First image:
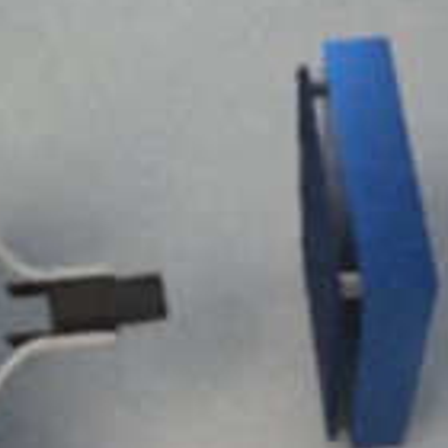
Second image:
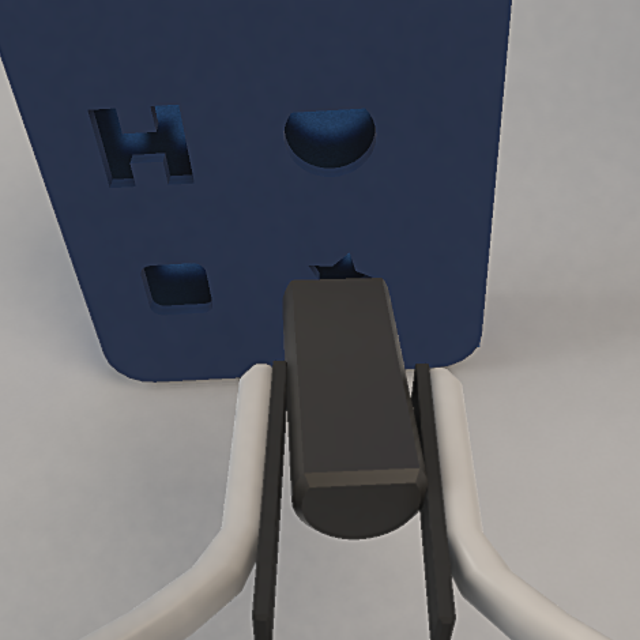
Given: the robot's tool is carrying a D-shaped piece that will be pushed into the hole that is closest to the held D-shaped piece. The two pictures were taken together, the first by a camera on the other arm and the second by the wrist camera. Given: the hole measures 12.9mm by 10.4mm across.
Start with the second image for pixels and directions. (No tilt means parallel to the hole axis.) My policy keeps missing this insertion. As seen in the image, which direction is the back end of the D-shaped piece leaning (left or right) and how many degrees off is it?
Right, 3 degrees

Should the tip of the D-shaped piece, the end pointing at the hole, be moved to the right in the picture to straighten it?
Yes

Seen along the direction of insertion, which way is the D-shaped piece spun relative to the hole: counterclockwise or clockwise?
It's spun clockwise.

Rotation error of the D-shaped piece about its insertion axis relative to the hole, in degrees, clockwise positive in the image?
+5

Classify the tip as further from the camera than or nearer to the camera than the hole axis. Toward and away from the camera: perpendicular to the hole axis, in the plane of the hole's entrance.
Nearer

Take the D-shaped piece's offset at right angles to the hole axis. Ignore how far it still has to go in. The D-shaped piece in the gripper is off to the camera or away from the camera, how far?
To the camera, 2 mm.

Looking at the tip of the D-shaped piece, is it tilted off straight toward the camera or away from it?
Away

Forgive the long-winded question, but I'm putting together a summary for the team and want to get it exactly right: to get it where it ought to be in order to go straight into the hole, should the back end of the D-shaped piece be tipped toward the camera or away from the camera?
Away
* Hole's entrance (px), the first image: [318, 283]
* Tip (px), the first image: [164, 296]
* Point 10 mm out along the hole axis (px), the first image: [277, 287]
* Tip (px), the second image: [335, 299]
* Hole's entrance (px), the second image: [330, 137]
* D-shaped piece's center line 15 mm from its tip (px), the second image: [348, 400]
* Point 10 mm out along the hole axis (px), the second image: [331, 175]
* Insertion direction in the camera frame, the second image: [-0.02, -0.69, 0.73]
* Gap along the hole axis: 37 mm
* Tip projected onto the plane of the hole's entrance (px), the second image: [331, 125]
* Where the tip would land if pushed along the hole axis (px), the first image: [318, 280]

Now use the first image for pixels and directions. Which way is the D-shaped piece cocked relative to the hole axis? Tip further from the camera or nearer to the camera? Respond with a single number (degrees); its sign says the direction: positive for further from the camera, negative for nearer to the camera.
3

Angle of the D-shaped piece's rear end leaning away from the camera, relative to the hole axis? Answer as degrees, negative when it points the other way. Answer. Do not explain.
-3
